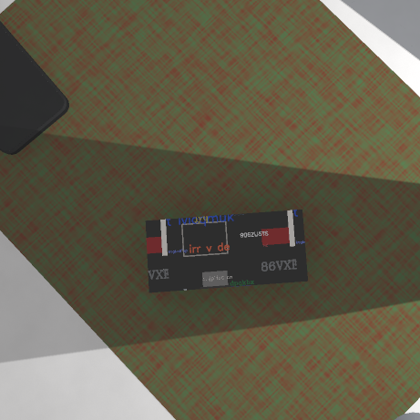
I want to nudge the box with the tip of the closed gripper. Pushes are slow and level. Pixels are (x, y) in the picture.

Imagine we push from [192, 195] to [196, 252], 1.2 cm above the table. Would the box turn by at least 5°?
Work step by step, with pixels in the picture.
In the picture, it goes mostly down.
The center of mass is at [228, 250].
The push's line passes left of the center of mass.
Pushing down, left of the center of mass, turns it counterclockwise.
Answer: Yes
